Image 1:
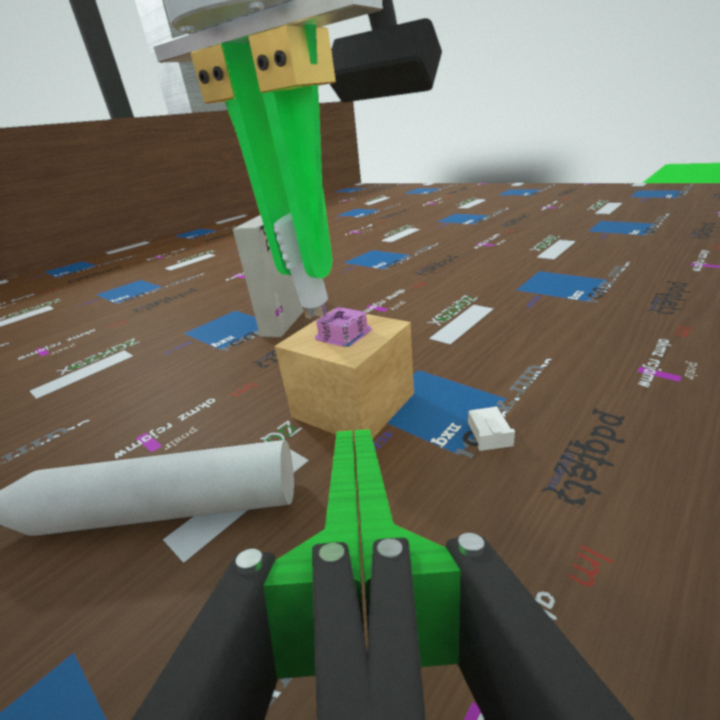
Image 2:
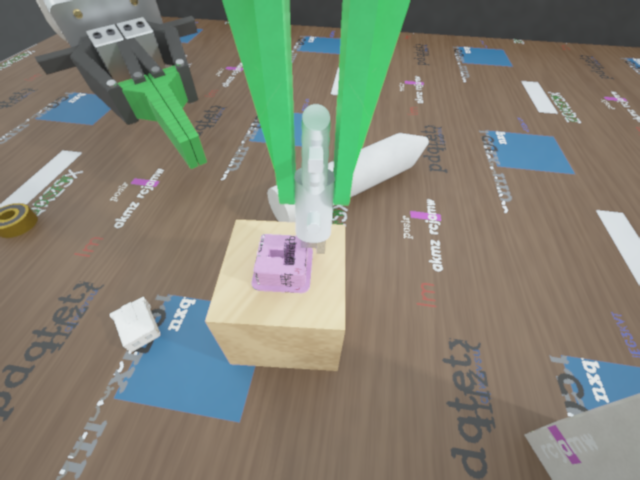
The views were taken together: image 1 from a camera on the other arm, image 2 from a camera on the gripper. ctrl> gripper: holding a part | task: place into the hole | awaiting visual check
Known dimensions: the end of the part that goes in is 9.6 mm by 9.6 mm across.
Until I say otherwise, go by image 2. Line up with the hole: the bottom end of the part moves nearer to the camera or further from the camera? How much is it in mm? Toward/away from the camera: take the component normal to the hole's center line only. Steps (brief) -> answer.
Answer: Image 2: tip at [312, 245], hole at [281, 252]
Image 1: tip at [318, 314], hole at [341, 316]
Let g be the gap along the axis, d the offset away from image 2's camera, and s the offset to the right in image 2
s ≈ 12.4 mm
In image 2 it looks 1.3 mm out along the axis: 0.61 g + 0.79 d - 0.06 s = 1.3
In image 1 it looks 2.8 mm out along the axis: 0.92 g - 0.34 d + 0.21 s = 2.8
Solving: g = 0.9 mm, d = 1.9 mm
Answer: 1.9 mm nearer
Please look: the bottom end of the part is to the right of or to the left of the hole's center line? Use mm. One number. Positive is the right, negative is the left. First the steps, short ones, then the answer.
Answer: Tip at [312, 245], hole at [281, 252]
Gap along the axis ≈ 0.9 mm
Pushed straight in, it lands at [312, 247]
Its miss has a component of 31.3 px to the right
Scale that way ≈ 2.53 px/mm
Offset = 31.3 / 2.53 = 12.4 mm
Answer: 12.4
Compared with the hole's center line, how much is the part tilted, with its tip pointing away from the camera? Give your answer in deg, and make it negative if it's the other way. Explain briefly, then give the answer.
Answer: If it were straight, the part would be seen about 38° from end-on
It's seen about 47° from end-on
Its top leans 47 - 38 = 9° further from the camera, so its tip points nearer to the camera
Answer: -9
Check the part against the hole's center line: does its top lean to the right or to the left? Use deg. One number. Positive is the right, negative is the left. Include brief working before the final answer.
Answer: Tip at [312, 245]
50 mm back along its center line: [316, 121]
If it were straight, that would be at [312, 133]
The difference has a component of 5.2 px to the right
At about 3.51 px/mm, that's 5.2 / 3.51 = 1.5 mm
Its top leans asin(1.5 / 50) = 2° that way, so its tip points to the left
Answer: 2
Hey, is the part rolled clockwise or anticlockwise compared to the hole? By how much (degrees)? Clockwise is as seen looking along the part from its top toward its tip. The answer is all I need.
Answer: 3 degrees anticlockwise
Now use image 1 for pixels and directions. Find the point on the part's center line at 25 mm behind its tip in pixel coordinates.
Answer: [305, 270]
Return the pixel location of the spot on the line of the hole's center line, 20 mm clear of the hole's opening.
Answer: [335, 279]
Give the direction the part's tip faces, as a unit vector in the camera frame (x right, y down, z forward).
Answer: [0.19, 0.79, 0.59]
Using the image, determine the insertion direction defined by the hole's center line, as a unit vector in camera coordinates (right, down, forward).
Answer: [0.11, 0.86, 0.50]
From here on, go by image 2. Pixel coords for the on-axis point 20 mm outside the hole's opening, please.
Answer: [277, 217]
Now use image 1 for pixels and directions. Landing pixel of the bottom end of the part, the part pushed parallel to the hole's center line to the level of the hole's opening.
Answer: [318, 315]
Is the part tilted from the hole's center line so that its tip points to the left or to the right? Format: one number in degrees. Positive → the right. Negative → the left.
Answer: 6
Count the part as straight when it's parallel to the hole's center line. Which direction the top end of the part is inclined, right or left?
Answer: It is inclined to the left.
